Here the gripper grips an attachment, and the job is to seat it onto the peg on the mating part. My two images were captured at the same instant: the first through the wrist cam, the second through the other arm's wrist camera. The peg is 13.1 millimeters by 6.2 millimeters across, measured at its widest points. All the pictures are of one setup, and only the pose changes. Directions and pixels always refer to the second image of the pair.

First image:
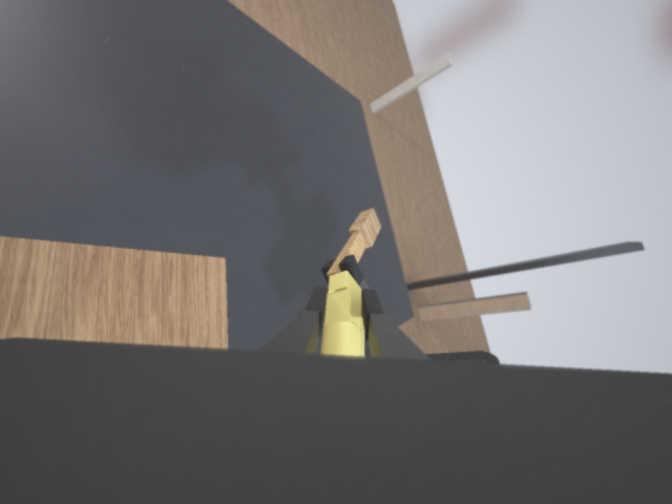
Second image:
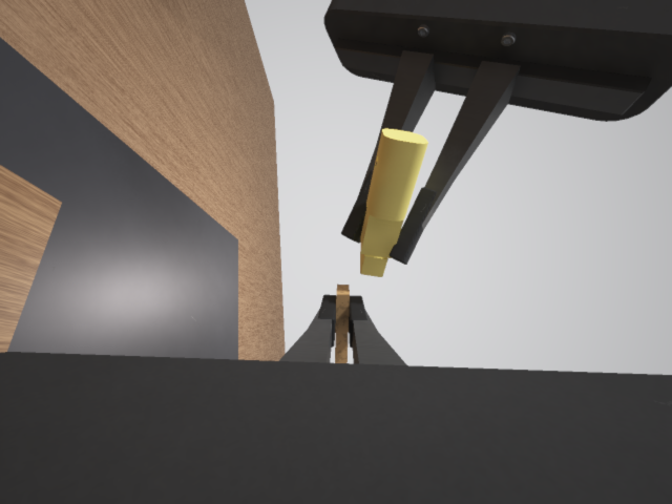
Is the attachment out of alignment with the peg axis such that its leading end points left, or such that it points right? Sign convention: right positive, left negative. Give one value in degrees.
-8

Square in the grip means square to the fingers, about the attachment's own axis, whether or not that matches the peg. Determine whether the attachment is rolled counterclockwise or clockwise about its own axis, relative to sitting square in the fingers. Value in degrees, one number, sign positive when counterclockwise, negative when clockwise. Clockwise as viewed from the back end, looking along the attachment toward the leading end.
30
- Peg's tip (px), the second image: (343, 289)
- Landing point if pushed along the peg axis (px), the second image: (369, 286)

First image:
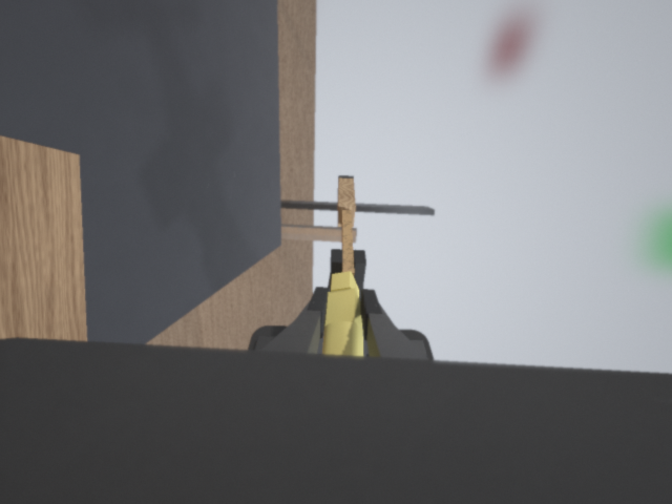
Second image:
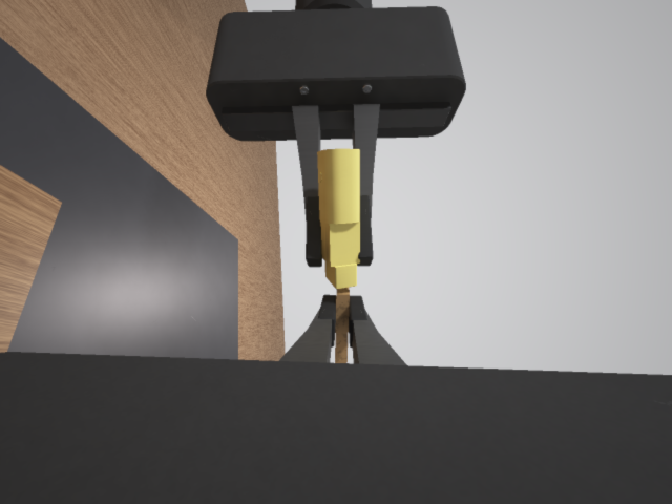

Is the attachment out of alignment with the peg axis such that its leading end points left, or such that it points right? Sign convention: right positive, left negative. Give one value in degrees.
2

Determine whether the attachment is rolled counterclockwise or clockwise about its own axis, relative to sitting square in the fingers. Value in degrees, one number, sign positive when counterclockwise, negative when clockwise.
18
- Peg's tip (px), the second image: (343, 289)
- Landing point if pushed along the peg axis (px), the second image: (340, 287)

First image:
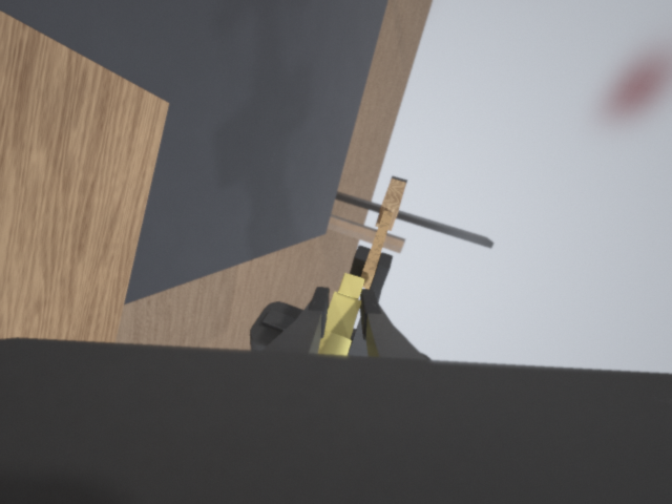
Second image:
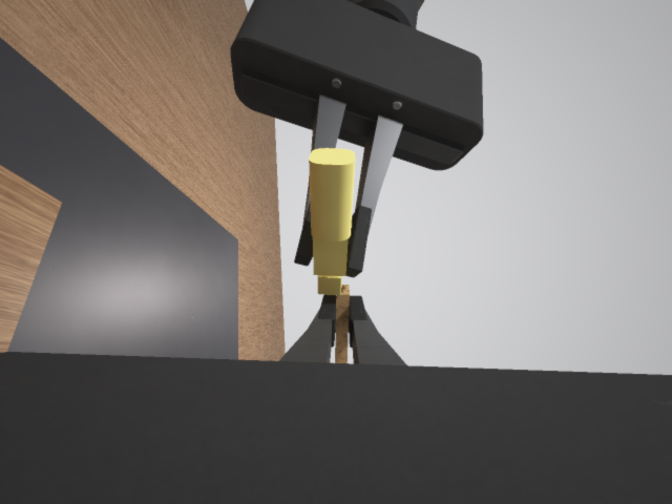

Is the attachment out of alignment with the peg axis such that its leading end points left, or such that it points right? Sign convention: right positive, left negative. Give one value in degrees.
-1

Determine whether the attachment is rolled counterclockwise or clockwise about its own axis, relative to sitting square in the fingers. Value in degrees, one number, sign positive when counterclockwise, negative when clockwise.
-2
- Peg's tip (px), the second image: (343, 289)
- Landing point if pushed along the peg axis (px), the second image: (330, 288)

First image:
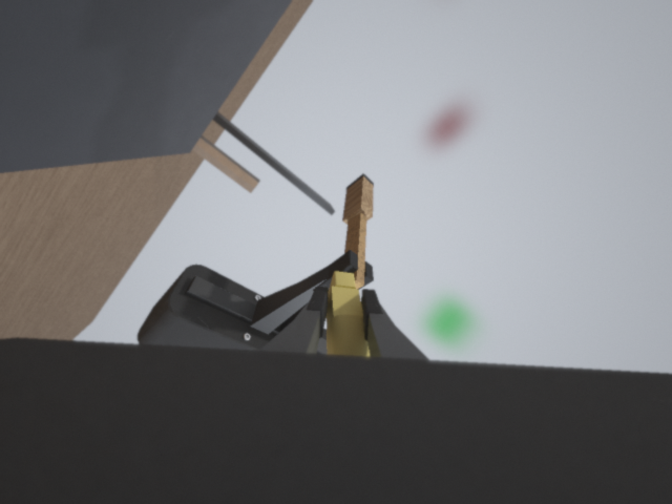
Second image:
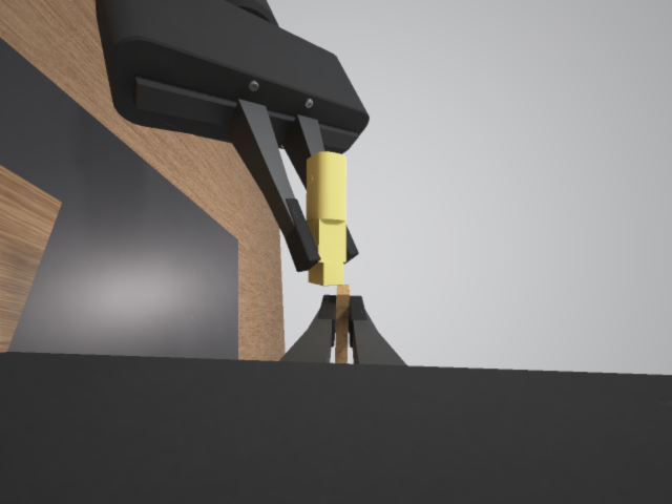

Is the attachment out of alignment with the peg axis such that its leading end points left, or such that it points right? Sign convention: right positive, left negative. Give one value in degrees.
1

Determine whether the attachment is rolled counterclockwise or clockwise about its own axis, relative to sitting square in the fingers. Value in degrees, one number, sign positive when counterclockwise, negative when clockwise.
-12
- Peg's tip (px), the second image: (343, 289)
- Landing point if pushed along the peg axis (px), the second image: (324, 288)

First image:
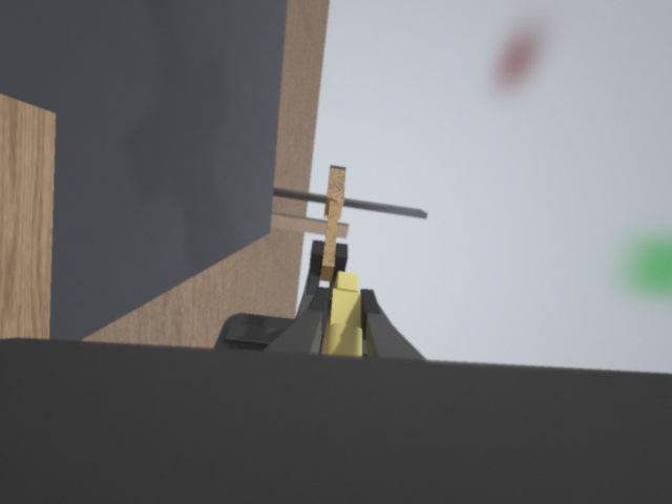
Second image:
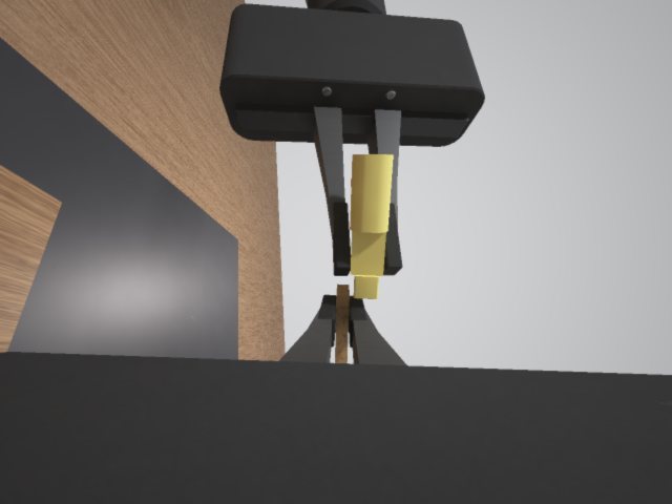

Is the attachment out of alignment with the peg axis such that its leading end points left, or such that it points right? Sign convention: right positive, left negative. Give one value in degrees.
0

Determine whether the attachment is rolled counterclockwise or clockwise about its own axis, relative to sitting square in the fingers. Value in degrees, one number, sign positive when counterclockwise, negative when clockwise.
-10
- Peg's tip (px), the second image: (343, 289)
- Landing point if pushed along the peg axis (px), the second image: (365, 292)
